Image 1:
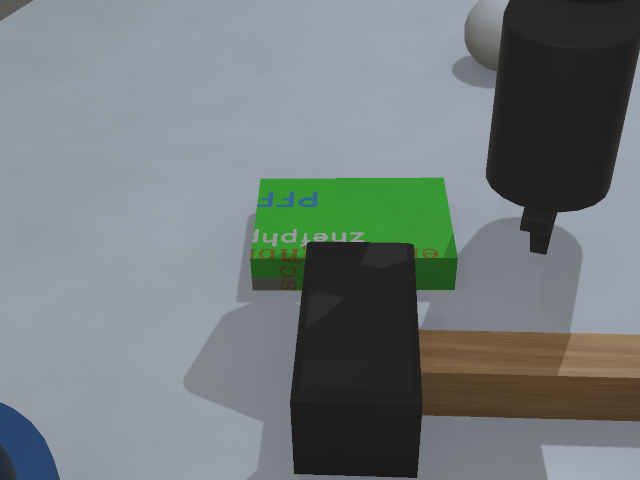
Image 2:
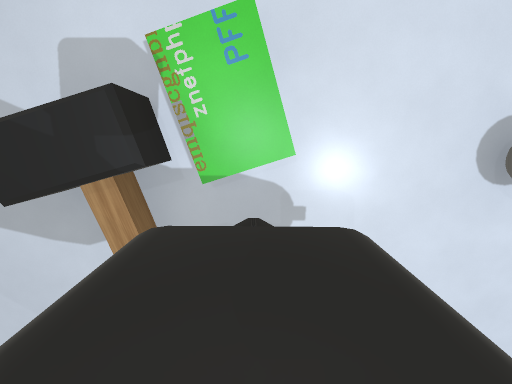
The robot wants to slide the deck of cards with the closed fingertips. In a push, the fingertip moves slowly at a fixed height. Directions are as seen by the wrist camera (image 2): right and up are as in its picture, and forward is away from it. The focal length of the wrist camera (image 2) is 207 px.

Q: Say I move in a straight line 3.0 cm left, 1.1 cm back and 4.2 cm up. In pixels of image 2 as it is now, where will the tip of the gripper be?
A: [209, 162]

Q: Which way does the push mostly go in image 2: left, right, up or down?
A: up

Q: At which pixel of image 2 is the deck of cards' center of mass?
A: [227, 101]

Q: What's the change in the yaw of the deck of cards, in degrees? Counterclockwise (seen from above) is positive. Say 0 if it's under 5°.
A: -15
